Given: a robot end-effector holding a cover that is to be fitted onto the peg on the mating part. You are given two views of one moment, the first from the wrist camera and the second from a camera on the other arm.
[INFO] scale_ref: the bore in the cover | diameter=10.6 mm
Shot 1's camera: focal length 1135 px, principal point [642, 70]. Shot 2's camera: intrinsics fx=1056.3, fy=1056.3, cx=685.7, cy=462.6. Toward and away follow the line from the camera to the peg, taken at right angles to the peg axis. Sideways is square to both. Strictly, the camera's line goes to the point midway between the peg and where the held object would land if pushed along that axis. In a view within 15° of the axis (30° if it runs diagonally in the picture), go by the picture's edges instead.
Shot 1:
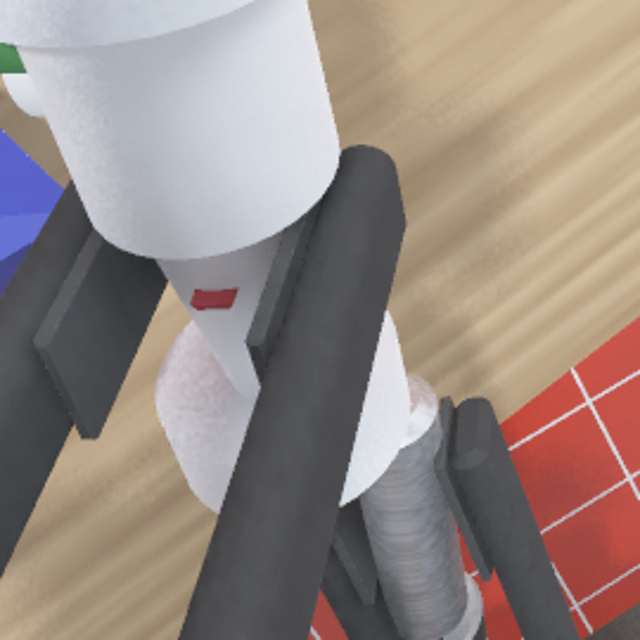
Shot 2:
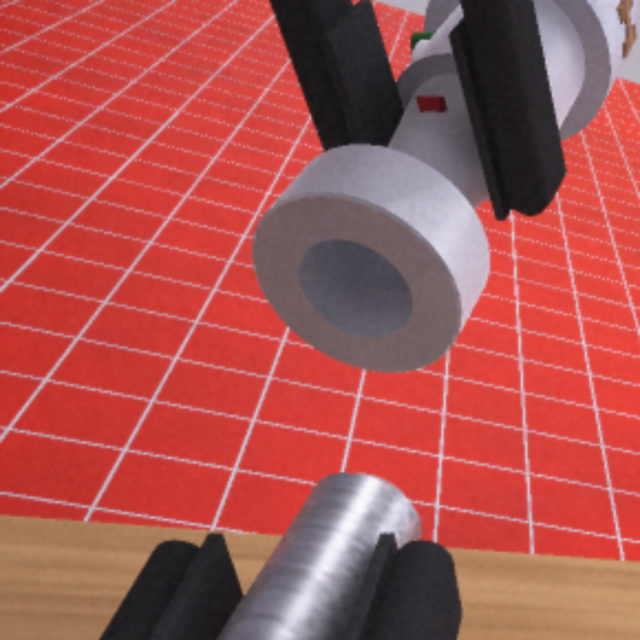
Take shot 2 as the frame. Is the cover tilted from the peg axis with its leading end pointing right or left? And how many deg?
right, 1°
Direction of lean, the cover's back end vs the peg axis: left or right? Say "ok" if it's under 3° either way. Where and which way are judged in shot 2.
ok
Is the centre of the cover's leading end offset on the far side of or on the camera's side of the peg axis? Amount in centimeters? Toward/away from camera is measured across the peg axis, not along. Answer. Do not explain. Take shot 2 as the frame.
camera's side, 0.7 cm
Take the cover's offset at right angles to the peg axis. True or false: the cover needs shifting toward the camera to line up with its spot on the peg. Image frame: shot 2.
False
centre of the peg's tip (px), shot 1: [387, 400]
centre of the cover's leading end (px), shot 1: [298, 424]
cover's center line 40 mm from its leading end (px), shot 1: [180, 60]
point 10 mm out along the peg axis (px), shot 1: [374, 336]
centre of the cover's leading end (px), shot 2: [355, 290]
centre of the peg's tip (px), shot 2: [375, 500]
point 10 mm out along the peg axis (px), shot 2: [417, 426]
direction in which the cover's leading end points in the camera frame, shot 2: [-0.18, 0.69, -0.70]
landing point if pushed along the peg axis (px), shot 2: [285, 385]
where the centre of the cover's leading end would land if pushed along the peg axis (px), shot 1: [323, 512]
